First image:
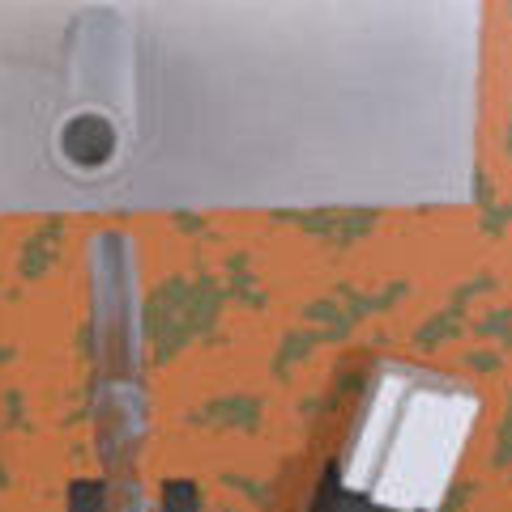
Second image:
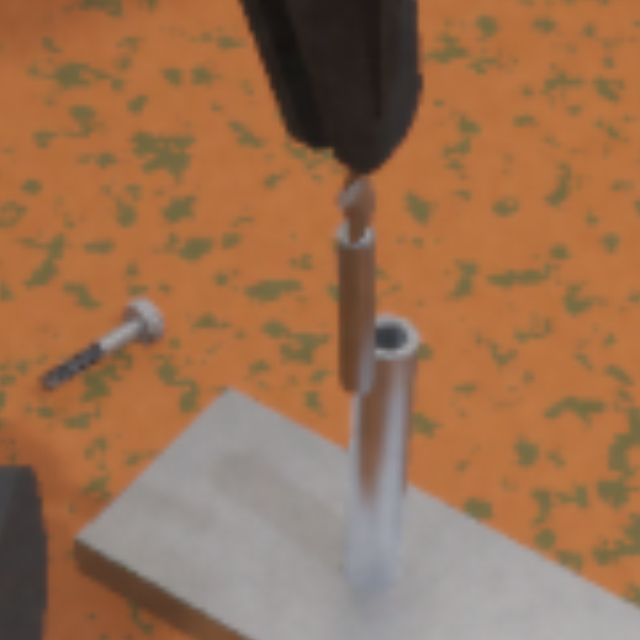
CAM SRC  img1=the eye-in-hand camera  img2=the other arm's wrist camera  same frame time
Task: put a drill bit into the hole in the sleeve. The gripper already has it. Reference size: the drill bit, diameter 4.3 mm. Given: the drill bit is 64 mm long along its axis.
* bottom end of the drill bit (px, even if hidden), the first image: [111, 249]
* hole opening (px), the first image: [88, 143]
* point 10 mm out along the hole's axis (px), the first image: [85, 172]
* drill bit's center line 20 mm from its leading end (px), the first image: [117, 354]
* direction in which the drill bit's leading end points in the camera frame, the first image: [-0.03, -0.49, 0.87]
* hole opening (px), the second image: [388, 335]
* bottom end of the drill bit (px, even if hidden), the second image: [357, 382]
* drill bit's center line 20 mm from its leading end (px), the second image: [356, 281]
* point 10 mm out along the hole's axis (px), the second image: [393, 277]
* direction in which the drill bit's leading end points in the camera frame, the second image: [-0.04, 0.58, 0.81]
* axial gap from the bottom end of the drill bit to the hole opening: 0.7 mm
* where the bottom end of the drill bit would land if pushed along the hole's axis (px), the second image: [356, 386]
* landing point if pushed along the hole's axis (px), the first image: [111, 247]
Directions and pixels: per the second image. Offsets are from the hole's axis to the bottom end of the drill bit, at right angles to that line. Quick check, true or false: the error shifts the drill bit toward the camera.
True
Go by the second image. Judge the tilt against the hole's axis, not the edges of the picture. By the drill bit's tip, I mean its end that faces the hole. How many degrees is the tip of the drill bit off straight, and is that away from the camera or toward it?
7.8°, away from the camera
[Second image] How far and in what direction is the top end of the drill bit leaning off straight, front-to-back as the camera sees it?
7.8° toward the camera
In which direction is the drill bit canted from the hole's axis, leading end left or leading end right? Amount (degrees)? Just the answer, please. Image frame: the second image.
2.4° right
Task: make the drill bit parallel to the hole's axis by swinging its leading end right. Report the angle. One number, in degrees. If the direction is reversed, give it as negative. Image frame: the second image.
-2.4
